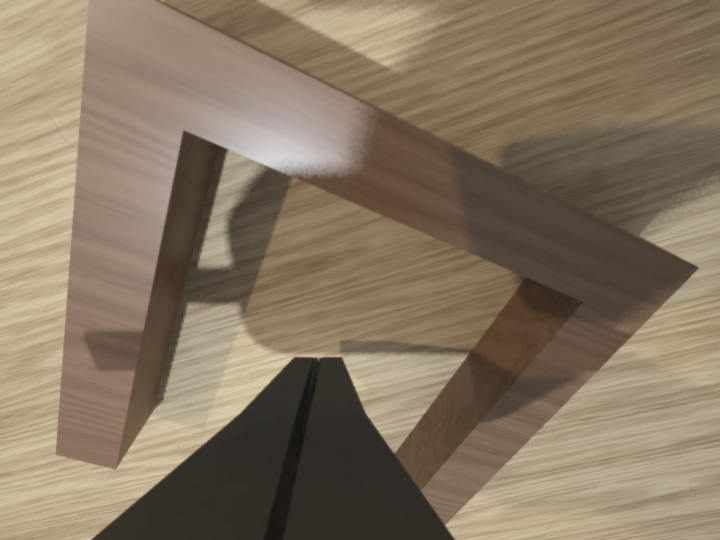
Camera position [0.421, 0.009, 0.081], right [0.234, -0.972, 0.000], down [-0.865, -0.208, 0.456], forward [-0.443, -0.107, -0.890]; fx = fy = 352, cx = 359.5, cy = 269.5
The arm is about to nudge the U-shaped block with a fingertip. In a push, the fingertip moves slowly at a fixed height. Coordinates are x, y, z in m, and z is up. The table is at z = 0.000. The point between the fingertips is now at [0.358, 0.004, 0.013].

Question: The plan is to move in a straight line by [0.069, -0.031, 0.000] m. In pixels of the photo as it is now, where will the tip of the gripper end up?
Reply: [564, 103]

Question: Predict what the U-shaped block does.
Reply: It slides along with almost no turn.
